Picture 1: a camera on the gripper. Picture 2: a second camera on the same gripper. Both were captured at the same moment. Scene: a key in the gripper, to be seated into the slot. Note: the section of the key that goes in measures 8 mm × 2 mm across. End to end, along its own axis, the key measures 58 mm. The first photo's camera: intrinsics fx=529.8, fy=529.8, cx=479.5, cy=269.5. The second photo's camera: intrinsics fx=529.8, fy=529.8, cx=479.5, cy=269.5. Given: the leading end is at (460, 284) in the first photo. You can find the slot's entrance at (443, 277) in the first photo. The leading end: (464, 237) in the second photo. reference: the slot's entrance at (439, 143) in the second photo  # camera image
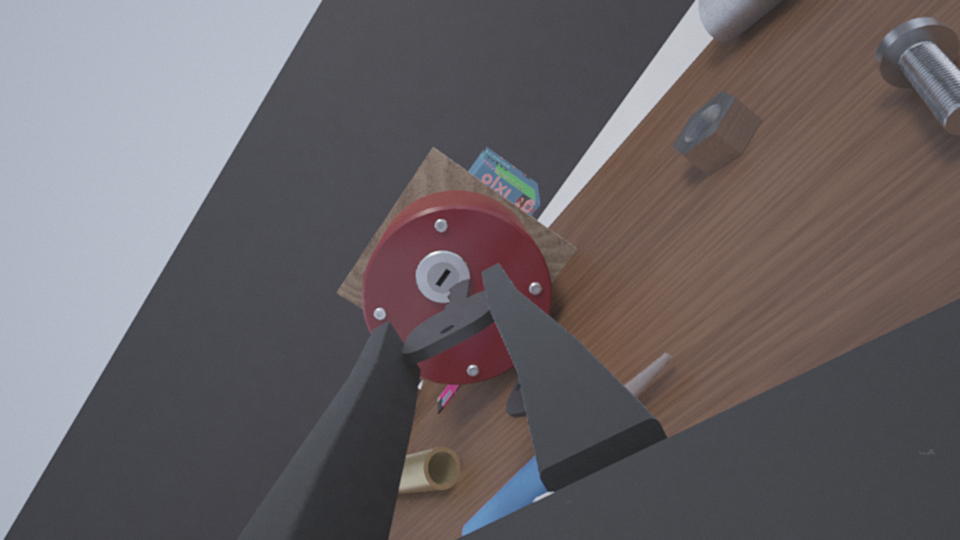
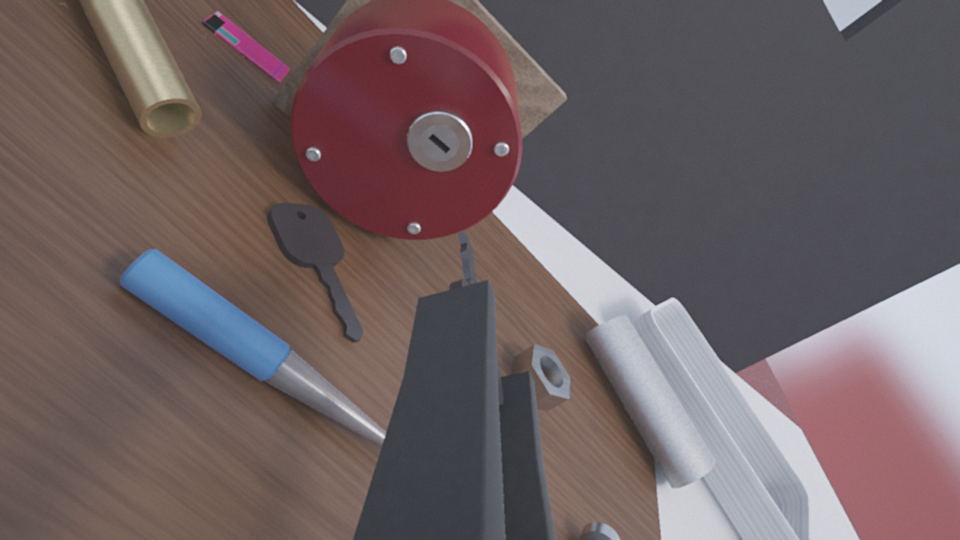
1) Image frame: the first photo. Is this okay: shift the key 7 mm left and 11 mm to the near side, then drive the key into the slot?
Not yet. That move goes the wrong way. Swing the key's tail end 3.7° right and 4.7° to the far side, pivoting on its leading end. Twist it 26.6° counterclockwise, as seen from its tail end. Shift the key 7 mm left and 11 mm to the far side. Then push it straight in.
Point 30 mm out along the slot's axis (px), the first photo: (442, 301)
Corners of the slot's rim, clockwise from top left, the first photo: (446, 268), (451, 271), (440, 287), (435, 284)
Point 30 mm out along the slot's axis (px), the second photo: (433, 188)
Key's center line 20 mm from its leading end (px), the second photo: (469, 277)
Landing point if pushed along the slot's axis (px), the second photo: (468, 164)
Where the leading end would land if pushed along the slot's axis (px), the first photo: (458, 252)
